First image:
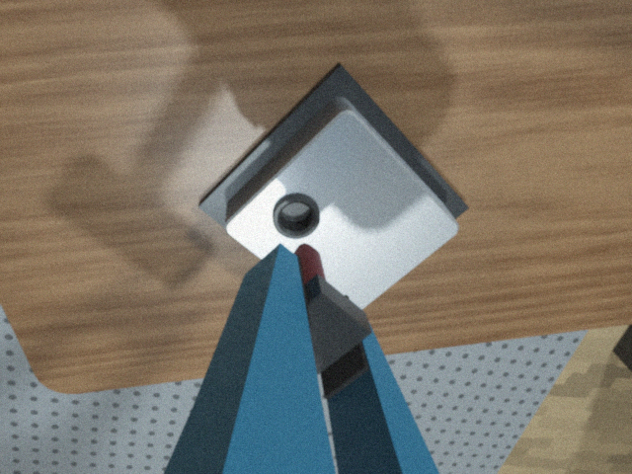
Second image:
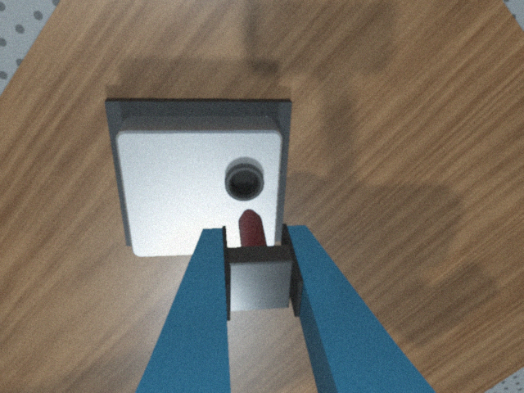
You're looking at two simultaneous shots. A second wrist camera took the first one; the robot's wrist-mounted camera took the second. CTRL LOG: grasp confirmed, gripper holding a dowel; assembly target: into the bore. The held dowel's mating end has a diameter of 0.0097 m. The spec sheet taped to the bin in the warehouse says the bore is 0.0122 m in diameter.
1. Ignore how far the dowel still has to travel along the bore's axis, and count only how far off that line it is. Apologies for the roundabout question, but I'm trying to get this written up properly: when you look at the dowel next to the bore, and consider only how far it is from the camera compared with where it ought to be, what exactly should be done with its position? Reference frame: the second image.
Move it closer to the camera
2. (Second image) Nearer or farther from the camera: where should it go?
nearer
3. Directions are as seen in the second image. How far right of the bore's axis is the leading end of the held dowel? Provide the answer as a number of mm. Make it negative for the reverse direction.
-0.2
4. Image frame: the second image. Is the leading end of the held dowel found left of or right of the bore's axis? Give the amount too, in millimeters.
Left, 0.2 mm
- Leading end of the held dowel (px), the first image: (304, 249)
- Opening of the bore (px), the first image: (296, 218)
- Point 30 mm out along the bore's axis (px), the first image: (303, 262)
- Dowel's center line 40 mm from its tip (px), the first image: (318, 328)
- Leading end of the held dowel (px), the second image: (248, 214)
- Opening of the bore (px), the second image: (244, 184)
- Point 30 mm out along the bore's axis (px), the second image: (250, 221)
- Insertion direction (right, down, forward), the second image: [-0.11, -0.50, 0.86]
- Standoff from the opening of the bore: 23.4 mm
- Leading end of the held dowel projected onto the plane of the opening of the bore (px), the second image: (244, 186)
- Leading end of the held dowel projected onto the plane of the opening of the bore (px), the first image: (298, 217)
